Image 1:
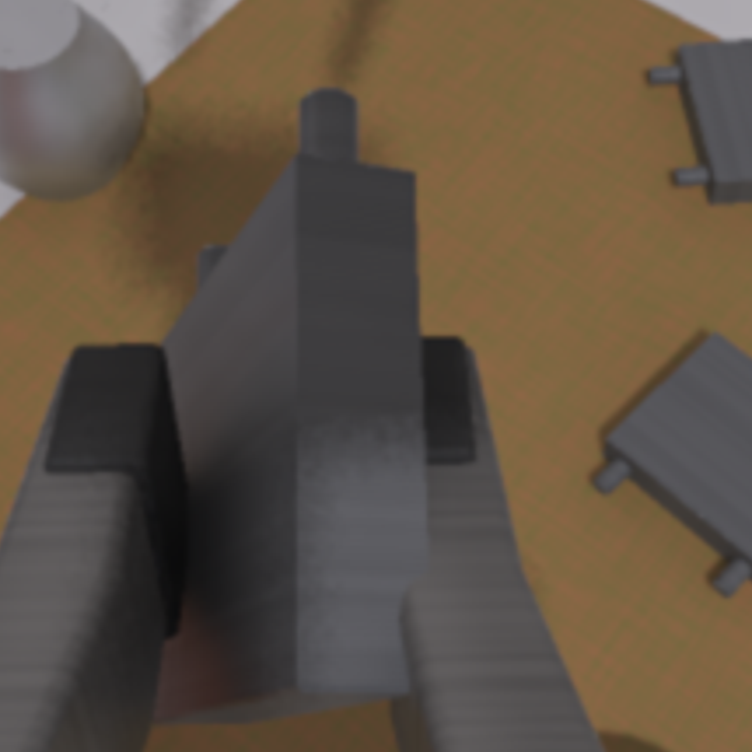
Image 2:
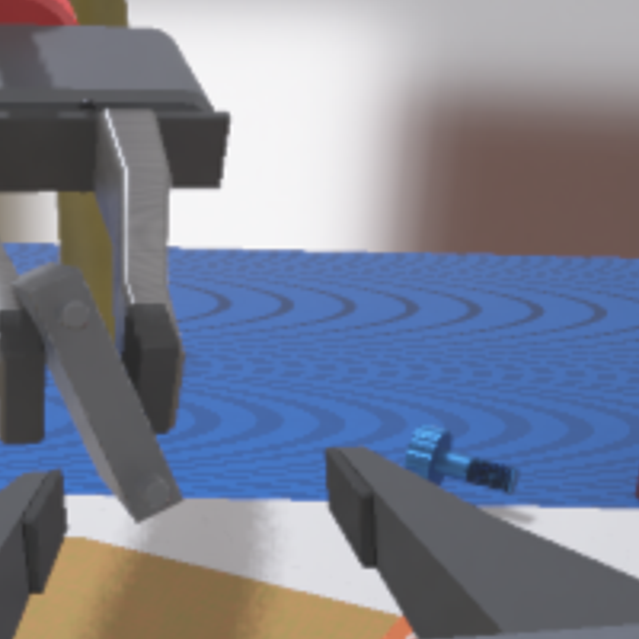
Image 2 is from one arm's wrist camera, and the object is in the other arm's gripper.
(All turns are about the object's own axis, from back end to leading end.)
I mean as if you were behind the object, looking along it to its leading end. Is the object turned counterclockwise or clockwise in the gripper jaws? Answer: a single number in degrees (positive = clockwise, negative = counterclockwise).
22
